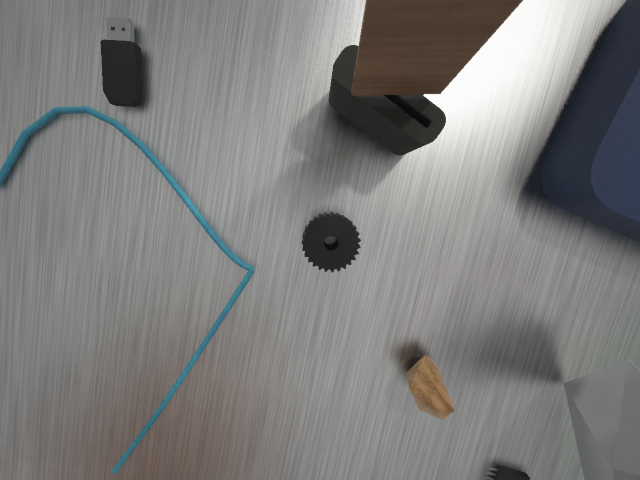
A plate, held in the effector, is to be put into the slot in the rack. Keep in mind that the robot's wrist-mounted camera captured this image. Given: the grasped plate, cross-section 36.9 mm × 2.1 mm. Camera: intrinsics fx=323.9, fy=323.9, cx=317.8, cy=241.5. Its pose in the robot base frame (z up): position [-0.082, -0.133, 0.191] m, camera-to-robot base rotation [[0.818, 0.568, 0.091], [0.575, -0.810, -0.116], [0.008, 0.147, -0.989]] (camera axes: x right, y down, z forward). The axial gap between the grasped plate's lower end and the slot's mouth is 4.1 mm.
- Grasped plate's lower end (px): (395, 92)
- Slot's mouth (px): (394, 98)
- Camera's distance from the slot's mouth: 15.7 cm
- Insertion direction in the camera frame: [-0.01, -0.15, 0.99]
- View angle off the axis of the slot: 20 deg
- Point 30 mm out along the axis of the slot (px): (416, 72)
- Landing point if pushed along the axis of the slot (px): (393, 95)
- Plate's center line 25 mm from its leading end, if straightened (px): (413, 70)
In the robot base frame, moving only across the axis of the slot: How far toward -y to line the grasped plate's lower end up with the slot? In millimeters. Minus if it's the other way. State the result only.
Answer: 0.5
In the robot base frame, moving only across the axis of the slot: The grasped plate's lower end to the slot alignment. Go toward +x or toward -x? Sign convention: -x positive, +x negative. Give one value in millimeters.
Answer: -1.3
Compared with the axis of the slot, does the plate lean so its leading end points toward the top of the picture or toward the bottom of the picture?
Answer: Down
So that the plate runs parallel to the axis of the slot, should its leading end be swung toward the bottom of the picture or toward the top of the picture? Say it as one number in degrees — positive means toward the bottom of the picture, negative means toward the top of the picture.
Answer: -4
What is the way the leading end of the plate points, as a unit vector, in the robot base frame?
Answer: [0.08, -0.03, -1.00]
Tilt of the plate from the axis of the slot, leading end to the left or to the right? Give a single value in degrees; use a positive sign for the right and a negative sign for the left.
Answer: 3
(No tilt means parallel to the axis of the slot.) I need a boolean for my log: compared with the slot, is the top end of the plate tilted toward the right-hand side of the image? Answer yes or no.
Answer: no
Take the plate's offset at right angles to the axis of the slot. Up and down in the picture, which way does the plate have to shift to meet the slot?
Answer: Down
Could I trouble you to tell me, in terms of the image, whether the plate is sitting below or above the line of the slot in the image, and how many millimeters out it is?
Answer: Above, 1.1 mm
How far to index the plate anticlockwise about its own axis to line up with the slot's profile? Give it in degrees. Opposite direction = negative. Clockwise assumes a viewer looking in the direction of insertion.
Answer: -35
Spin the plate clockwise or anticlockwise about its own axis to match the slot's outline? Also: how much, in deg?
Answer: Clockwise, 35 deg
